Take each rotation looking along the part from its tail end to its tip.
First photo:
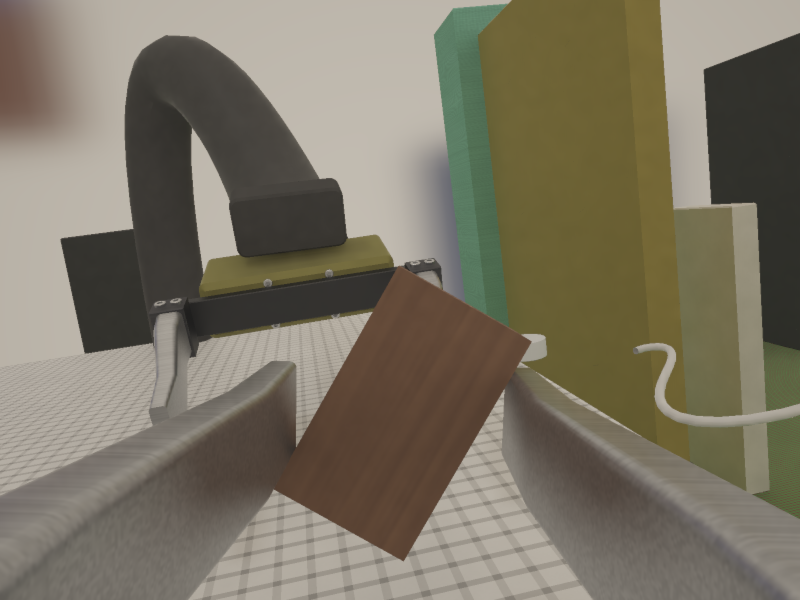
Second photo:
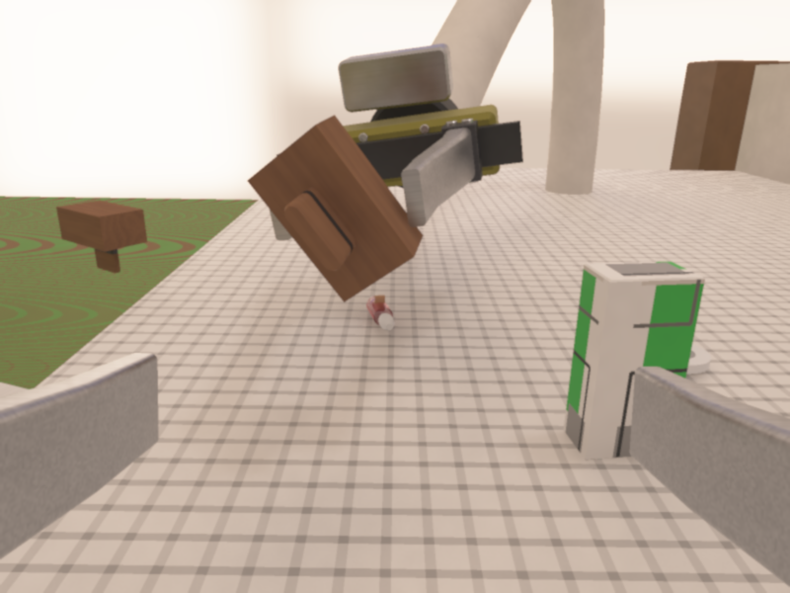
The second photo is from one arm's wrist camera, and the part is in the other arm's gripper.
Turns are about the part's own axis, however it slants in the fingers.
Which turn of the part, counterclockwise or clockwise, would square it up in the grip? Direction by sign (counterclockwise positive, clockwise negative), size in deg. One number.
28.0

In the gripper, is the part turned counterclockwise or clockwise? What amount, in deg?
28.0° clockwise
